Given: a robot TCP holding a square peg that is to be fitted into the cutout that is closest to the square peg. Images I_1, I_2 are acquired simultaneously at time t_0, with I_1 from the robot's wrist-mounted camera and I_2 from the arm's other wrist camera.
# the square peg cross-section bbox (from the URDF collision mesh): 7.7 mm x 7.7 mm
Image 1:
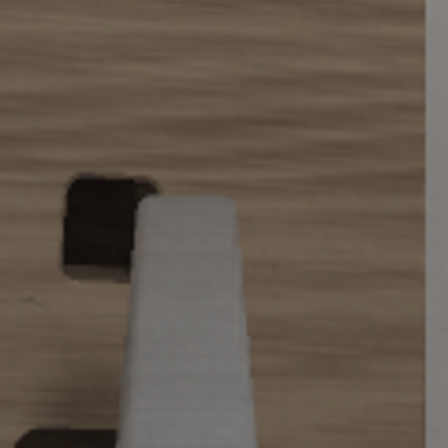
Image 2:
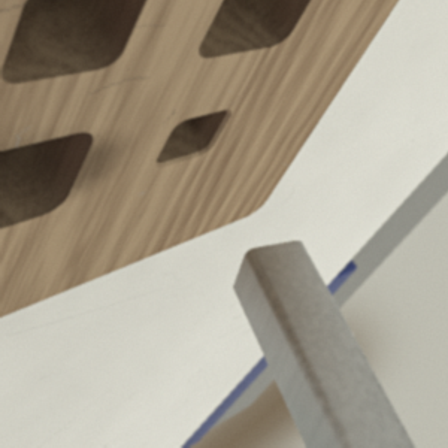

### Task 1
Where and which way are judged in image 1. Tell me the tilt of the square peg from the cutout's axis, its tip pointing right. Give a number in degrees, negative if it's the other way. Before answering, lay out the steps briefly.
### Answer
Tip at (186, 246)
20 mm back along its center line: (186, 372)
If it were straight, that would be at (239, 268)
The difference has a component of 49.4 px left
At about 15.32 px/mm, that's 49.4 / 15.32 = 3.2 mm
Its back end leans asin(3.2 / 20) = 9° that way, so its tip points right
=> 9
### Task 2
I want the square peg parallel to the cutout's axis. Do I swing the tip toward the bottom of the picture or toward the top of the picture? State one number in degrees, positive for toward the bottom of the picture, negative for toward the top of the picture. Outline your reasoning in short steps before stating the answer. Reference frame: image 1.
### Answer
Tip at (186, 246)
20 mm back along its center line: (186, 372)
If it were straight, that would be at (239, 268)
The difference has a component of 105.6 px toward the bottom of the picture
At about 17.42 px/mm, that's 105.6 / 17.42 = 6.1 mm
Its back end leans asin(6.1 / 20) = 18° that way, so its tip points toward the top of the picture
=> 18
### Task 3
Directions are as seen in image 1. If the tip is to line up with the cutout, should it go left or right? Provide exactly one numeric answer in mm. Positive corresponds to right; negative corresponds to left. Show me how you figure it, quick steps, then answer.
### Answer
Tip at (186, 246), cutout at (111, 230)
Gap along the axis ≈ 18.2 mm
Pushed straight in, it lands at (151, 231)
Its miss has a component of 40.6 px right
Scale that way ≈ 11.28 px/mm
Offset = 40.6 / 11.28 = 3.6 mm
=> -3.6
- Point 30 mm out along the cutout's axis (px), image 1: (164, 257)
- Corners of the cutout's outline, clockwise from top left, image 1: (68, 176), (161, 181), (154, 285), (59, 280)
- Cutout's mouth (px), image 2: (194, 138)
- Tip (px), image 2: (267, 263)
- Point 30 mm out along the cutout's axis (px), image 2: (339, 324)
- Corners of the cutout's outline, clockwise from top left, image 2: (178, 123), (232, 109), (208, 151), (154, 168)
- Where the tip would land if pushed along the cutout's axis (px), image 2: (184, 156)
